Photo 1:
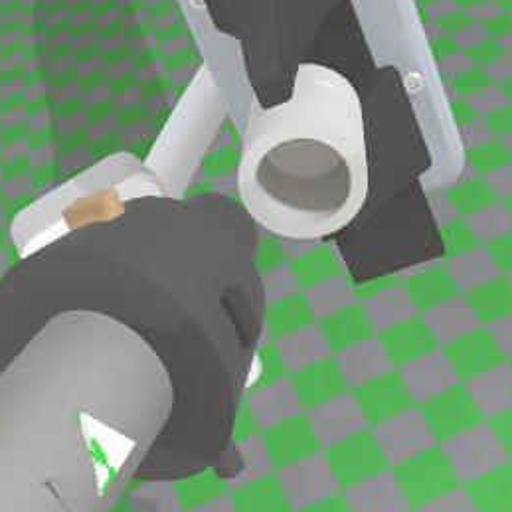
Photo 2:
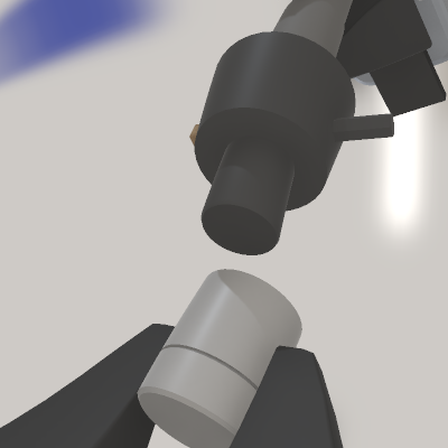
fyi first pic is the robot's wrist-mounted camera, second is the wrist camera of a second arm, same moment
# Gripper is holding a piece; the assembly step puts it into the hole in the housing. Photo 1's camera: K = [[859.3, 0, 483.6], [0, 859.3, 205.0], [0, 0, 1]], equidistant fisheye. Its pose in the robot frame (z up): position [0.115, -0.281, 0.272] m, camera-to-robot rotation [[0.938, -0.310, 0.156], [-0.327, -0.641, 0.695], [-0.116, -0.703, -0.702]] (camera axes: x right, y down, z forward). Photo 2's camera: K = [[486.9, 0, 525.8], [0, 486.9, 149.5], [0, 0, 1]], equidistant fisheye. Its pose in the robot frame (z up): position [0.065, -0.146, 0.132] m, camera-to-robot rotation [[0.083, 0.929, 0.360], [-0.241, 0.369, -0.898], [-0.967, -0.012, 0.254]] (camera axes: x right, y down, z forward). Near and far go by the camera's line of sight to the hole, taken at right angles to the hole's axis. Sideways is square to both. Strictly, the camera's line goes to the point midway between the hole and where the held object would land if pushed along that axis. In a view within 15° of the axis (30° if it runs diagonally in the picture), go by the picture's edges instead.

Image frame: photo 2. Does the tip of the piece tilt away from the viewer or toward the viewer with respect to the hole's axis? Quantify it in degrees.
away, 5°

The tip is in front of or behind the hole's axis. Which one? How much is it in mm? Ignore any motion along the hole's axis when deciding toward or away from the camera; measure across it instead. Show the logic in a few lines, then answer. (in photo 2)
Photo 2: tip at (239, 231), hole at (251, 311)
Photo 1: tip at (216, 232), hole at (302, 182)
Let g be the gap along the axis, d the offset away from photo 2's camera, and s the offset to the right in photo 2
s ≈ -8.4 mm
In photo 2 it looks 9.7 mm out along the axis: 0.83 g - 0.55 d - 0.03 s = 9.7
In photo 1 it looks 7.5 mm out along the axis: 0.47 g - 0.81 d + 0.36 s = 7.5
Solving: g = 4.5 mm, d = -10.4 mm
=> in front, 10.4 mm

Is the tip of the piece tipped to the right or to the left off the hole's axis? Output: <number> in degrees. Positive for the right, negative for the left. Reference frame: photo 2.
+16
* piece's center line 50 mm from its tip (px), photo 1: (33, 469)
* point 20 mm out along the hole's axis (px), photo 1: (300, 258)
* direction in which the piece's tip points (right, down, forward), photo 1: [0.11, -0.43, 0.90]
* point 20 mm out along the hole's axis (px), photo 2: (291, 237)
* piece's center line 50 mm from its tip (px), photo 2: (298, 57)
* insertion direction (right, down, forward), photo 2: [0.01, 0.48, -0.88]
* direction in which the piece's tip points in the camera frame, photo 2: [0.15, 0.67, -0.72]
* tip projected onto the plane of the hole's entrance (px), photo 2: (227, 248)
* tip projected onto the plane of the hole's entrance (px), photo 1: (219, 217)
